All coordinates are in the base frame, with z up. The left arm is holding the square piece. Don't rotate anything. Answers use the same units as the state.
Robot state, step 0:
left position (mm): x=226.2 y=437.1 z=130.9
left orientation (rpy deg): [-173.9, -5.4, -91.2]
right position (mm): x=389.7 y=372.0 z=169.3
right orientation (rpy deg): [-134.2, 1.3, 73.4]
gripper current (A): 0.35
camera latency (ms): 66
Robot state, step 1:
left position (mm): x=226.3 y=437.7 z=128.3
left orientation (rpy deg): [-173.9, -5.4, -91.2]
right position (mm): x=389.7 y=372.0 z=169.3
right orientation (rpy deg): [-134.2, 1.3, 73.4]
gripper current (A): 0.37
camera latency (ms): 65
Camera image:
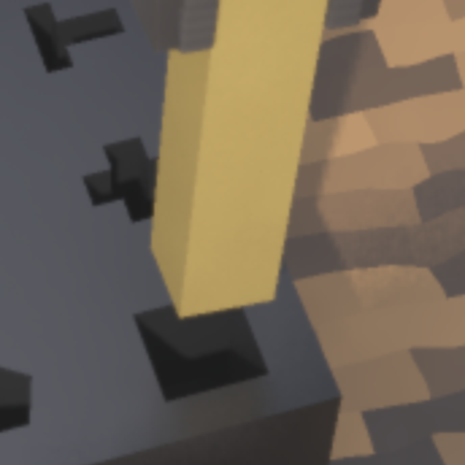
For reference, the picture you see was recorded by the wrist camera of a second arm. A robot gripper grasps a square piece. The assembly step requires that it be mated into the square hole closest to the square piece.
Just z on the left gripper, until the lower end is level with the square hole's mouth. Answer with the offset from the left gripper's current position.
x=0.0 y=0.0 z=-12.6
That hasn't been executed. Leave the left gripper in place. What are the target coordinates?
x=226.3 y=437.7 z=128.3
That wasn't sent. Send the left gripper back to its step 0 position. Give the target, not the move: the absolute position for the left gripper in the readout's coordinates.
x=226.2 y=437.1 z=130.9
